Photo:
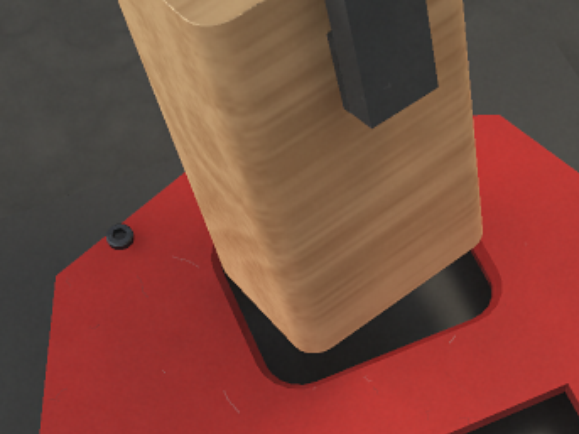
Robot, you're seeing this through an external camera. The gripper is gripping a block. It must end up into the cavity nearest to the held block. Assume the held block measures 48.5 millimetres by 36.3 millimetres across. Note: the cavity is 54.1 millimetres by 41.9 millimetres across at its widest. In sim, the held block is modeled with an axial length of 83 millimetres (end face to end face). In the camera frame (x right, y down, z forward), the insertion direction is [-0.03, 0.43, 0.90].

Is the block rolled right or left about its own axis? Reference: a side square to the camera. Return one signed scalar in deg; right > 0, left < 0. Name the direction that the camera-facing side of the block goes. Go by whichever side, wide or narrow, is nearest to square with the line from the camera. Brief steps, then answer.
Across its bottom, its midline runs from [260, 309] to [439, 187]
Square to the camera, that would run from [241, 273] to [462, 221]
So it's rolled about 27° right
Answer: 27
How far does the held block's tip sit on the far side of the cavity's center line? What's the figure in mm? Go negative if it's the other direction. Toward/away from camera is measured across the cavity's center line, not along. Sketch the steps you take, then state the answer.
Bottom at [352, 247], cavity at [356, 270]
Gap along the axis ≈ 11.5 mm
Pushed straight in, it lands at [353, 275]
Its miss has a component of 5.1 px towards the camera
Scale that way ≈ 3.85 px/mm
Offset = 5.1 / 3.85 = 1.3 mm
Answer: -1.3
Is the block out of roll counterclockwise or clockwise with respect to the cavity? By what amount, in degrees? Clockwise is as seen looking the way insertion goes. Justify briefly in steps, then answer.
Across its bottom, its midline runs from [260, 309] to [439, 187]
Matched to the cavity, that would run from [247, 291] to [453, 204]
So it's rolled about 14° counterclockwise
Answer: 14 degrees counterclockwise
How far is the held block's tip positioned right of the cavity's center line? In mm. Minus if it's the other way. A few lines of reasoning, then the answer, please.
Bottom at [352, 247], cavity at [356, 270]
Gap along the axis ≈ 11.5 mm
Pushed straight in, it lands at [353, 275]
Its miss has a component of 3.0 px left
Scale that way ≈ 4.48 px/mm
Offset = 3.0 / 4.48 = 0.7 mm
Answer: -0.7
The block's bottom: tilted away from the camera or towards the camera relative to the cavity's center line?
Towards
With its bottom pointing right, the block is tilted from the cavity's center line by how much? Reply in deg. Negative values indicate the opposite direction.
7
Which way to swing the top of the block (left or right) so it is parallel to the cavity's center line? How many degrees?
7 degrees right
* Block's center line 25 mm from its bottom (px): [332, 165]
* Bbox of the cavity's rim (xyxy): [209, 160, 506, 392]
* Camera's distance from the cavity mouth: 26.0 cm
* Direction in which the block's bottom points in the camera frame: [0.10, 0.53, 0.84]
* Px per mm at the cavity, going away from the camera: 3.8
